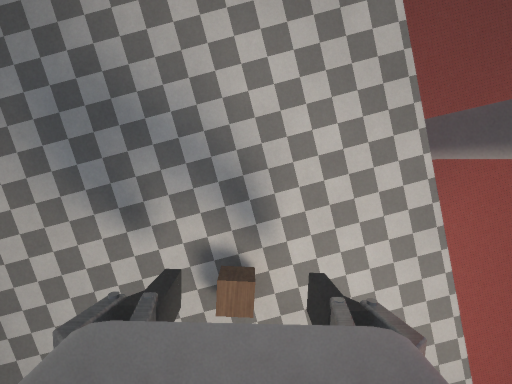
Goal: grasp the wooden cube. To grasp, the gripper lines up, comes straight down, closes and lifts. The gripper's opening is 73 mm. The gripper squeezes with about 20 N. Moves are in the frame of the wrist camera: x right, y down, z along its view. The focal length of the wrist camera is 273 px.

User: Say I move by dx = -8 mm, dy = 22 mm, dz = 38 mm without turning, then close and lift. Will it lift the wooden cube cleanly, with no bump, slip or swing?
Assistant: Yes.

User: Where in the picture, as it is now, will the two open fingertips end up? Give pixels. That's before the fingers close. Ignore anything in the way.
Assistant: [184, 301] and [286, 303]

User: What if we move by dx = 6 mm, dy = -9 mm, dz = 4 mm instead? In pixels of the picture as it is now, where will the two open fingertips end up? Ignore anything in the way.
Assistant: [193, 271] and [316, 275]

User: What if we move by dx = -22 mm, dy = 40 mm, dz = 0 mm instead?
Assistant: [143, 359] and [270, 361]

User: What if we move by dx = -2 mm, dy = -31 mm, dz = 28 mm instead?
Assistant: [190, 227] and [297, 231]

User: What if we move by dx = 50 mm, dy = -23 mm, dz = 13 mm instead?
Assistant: [267, 244] and [383, 247]

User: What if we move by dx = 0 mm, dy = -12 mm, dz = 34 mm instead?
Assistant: [194, 253] and [298, 257]

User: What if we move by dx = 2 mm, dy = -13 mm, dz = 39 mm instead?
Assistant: [199, 251] and [300, 254]

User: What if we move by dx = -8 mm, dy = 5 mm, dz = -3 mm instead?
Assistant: [164, 298] and [293, 302]

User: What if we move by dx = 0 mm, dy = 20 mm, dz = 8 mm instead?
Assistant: [185, 317] and [305, 320]
